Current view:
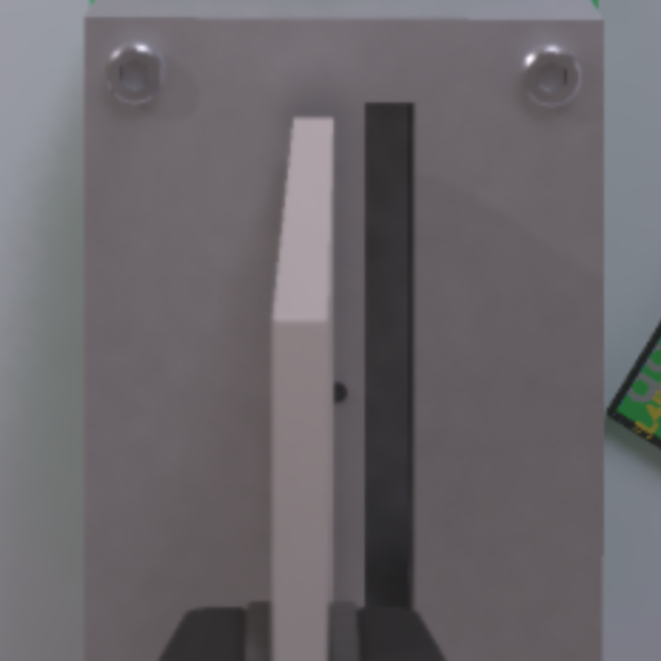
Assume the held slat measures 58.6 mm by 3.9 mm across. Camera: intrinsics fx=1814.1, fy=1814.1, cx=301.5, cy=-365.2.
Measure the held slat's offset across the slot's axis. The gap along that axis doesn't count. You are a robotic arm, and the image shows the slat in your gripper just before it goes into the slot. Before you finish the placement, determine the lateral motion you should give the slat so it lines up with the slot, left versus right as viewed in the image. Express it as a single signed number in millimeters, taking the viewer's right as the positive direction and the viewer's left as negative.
+7.8 mm

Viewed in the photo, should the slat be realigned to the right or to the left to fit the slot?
Right
